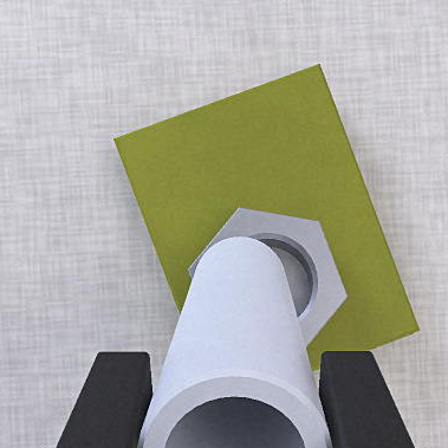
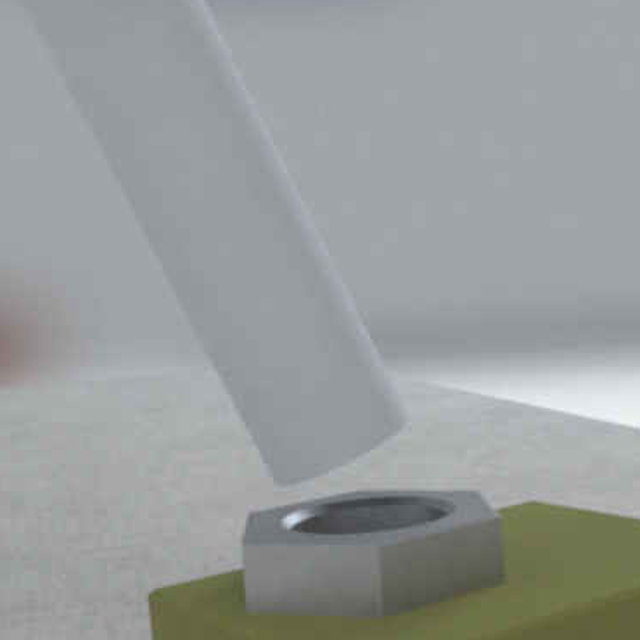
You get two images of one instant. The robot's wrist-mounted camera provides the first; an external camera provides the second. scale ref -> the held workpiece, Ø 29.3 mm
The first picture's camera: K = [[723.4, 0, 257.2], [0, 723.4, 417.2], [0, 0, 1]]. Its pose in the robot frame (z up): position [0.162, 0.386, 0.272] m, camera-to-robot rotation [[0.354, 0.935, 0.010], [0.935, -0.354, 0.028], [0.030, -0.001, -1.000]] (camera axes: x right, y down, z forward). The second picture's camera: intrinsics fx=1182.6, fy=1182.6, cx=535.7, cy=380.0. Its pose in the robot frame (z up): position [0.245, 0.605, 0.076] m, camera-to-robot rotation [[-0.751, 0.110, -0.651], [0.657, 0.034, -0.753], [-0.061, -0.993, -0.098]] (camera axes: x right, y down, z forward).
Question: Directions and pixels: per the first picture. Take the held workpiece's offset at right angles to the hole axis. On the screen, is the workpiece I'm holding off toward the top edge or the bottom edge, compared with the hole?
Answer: bottom
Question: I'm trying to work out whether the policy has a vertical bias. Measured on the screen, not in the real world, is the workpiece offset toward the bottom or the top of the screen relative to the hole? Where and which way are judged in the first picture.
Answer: Bottom
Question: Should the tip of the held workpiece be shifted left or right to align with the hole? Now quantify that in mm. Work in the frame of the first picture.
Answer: right, 9 mm
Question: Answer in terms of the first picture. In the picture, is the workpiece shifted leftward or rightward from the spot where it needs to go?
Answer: It's shifted leftward.
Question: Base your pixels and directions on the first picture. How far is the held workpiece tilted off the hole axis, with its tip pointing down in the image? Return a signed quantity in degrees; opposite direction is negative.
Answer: -22
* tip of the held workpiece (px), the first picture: (240, 283)
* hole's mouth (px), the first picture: (268, 282)
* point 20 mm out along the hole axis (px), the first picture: (271, 270)
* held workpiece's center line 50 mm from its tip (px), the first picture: (239, 323)
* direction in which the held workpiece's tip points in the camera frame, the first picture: [-0.02, -0.37, 0.93]
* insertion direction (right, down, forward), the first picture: [-0.03, 0.00, 1.00]
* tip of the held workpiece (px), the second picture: (342, 449)
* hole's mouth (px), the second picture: (369, 514)
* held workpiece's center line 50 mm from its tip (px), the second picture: (225, 219)
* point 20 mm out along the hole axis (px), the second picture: (361, 411)
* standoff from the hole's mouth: 12 mm
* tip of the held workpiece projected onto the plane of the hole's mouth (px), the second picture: (346, 507)
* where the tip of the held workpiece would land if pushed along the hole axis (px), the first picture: (240, 290)
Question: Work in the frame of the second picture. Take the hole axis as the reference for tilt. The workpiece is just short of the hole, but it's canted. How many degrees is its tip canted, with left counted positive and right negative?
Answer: -22°
